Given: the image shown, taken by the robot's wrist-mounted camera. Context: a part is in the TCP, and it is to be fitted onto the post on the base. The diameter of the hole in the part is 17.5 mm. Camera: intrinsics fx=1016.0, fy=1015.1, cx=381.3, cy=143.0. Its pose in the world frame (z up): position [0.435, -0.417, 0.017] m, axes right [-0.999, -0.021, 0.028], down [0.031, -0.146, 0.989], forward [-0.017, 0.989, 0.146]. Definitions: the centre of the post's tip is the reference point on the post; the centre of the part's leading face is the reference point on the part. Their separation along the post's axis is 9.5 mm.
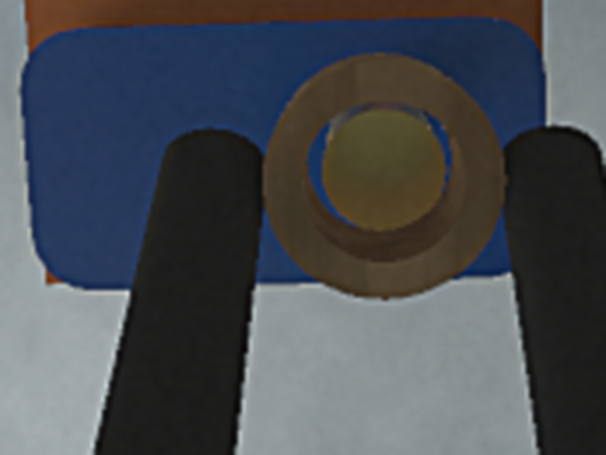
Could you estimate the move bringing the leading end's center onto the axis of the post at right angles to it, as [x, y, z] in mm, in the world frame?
[-0.7, 0.0, 3.1]
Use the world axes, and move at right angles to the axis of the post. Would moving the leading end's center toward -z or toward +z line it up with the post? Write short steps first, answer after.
Move to the right ≈ 0.8 mm, along [-1.00, 0.00, 0.03]
Move toward the bottom of the picture ≈ 3.1 mm, along [0.03, 0.00, 1.00]
z: 0.8 × 0.03 + 3.1 × 1.0 = 3.1 mm
=> +z
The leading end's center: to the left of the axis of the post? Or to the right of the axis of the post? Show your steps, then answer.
Leading end at (379, 159), post at (384, 171)
Gap along the axis ≈ 9.5 mm
Pushed straight on, it lands at (378, 148)
Its miss has a component of 5.8 px to the left
Scale that way ≈ 7.65 px/mm
Offset = 5.8 / 7.65 = 0.8 mm
=> left
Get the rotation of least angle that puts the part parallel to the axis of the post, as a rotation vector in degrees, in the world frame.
[0, 0, 1]
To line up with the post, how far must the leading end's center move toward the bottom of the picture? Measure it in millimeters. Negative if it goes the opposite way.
3.1
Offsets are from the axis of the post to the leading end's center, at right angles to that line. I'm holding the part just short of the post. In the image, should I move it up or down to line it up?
down
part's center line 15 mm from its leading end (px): (384, 182)
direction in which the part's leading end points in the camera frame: [-0.04, -0.14, 0.99]
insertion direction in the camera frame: [-0.02, -0.15, 0.99]
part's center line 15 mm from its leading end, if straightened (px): (382, 182)
